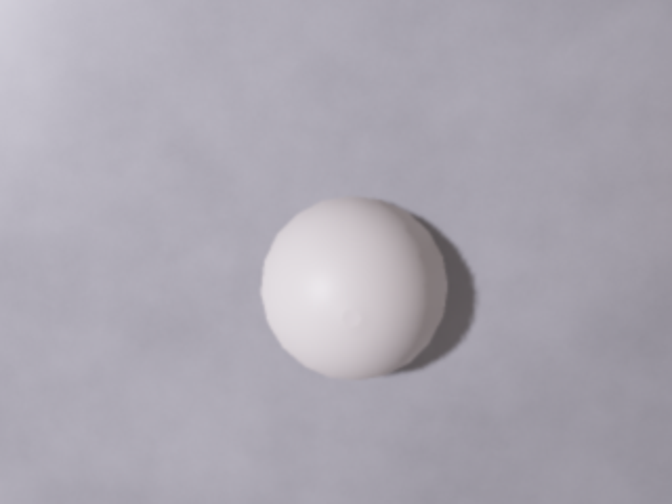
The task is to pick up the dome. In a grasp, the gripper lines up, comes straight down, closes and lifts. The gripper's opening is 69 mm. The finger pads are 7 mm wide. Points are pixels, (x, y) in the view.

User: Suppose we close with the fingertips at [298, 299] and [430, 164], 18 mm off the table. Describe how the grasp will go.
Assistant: A finger hits the dome on the way in.
